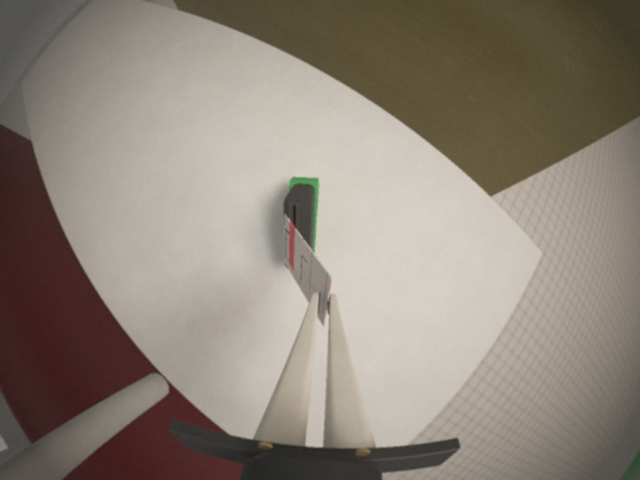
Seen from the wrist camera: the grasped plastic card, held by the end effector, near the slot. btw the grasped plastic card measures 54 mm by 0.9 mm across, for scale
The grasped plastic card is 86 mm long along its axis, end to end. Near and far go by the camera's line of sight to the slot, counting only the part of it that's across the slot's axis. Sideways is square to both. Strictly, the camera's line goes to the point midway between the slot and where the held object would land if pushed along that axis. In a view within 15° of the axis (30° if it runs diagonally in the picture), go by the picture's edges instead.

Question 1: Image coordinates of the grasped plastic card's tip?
(284, 239)

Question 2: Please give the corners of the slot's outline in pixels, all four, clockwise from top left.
(293, 205), (295, 205), (295, 255), (293, 255)

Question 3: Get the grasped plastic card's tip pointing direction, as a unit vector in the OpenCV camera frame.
[-0.46, -0.52, 0.72]

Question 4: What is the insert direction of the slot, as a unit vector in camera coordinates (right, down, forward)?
[0.04, -0.39, 0.92]

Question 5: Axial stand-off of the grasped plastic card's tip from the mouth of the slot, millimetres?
24 mm

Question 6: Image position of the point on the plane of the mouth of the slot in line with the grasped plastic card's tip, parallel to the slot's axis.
(288, 229)

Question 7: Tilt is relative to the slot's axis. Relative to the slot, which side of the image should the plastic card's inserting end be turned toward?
Right

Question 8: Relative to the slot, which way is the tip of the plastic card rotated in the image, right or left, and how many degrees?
Left, 32 degrees
